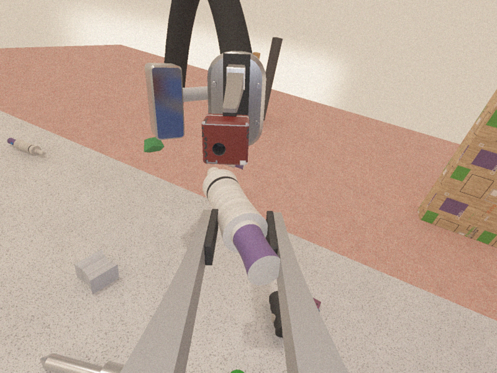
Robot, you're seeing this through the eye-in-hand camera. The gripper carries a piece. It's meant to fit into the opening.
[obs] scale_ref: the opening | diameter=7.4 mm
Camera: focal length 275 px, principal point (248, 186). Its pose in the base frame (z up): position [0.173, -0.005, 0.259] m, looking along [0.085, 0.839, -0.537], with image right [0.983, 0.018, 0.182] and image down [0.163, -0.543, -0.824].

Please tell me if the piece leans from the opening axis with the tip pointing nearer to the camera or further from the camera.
Further

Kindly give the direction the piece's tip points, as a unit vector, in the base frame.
[-0.31, 0.94, -0.15]

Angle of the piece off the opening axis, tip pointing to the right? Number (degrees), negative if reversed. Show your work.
Tip at (213, 172)
50 mm back along its center line: (244, 231)
If it were straight, that would be at (195, 236)
The difference has a component of 45.7 px to the right
At about 3.02 px/mm, that's 45.7 / 3.02 = 15.1 mm
Its back end leans asin(15.1 / 50) = 18° that way, so its tip points to the left
Final answer: -18

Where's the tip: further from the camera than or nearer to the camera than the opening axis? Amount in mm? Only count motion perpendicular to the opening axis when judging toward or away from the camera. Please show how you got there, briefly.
Tip at (213, 172), opening at (218, 149)
Gap along the axis ≈ 28.4 mm
Pushed straight in, it lands at (218, 151)
Its miss has a component of 2.3 px further from the camera
Scale that way ≈ 1.62 px/mm
Offset = 2.3 / 1.62 = 1.4 mm
Final answer: Further, 1.4 mm

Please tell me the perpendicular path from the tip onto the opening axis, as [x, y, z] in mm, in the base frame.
[-0.2, 0.1, 1.5]

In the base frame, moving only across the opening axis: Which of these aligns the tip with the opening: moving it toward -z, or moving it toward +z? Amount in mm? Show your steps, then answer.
Move to the right ≈ -0.3 mm, along [0.99, -0.01, -0.11]
Move further from the camera ≈ -1.4 mm, along [-0.12, -0.09, -0.99]
z: -0.3 × -0.11 + -1.4 × -0.99 = 1.4 mm
Final answer: +z, 1.4 mm

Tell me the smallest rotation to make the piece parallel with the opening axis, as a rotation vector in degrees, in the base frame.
[4, -2, -18]

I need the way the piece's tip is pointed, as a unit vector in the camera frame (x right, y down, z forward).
[-0.32, -0.44, 0.84]
